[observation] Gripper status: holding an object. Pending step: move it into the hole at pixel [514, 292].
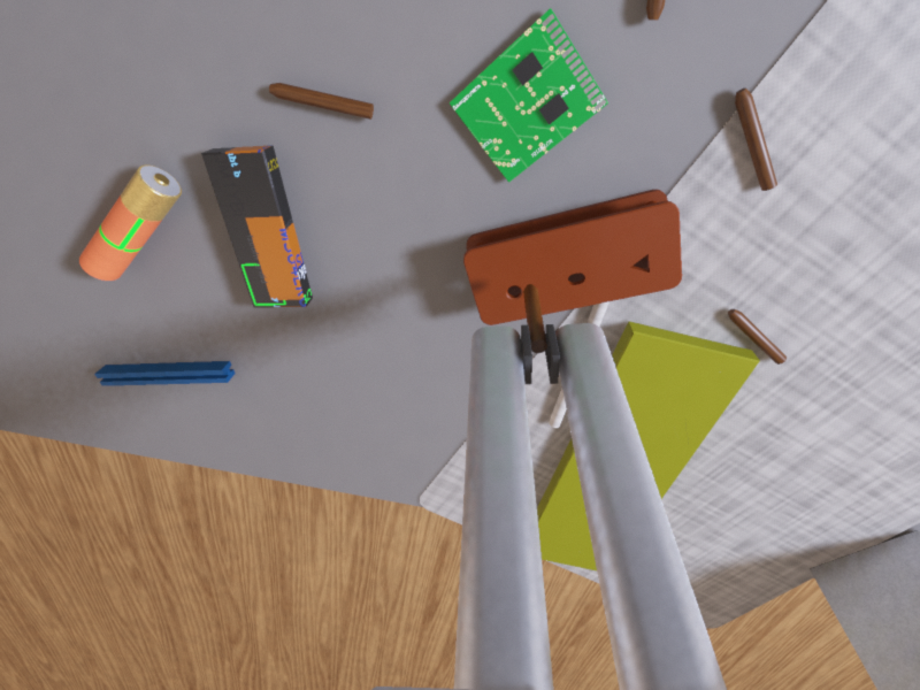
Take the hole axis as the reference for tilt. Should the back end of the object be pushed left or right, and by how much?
Left, 2°
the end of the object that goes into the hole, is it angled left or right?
left
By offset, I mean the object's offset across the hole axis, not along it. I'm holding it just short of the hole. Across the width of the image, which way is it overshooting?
To the right.
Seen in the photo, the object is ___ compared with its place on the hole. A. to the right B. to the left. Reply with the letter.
A
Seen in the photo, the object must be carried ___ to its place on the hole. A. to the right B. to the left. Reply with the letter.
B
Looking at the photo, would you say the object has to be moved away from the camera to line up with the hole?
Yes
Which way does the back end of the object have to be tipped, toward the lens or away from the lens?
Toward the lens
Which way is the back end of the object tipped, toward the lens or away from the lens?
Away from the lens
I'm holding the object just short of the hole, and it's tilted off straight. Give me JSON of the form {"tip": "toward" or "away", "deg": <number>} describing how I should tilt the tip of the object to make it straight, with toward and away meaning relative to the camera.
{"tip": "away", "deg": 3}
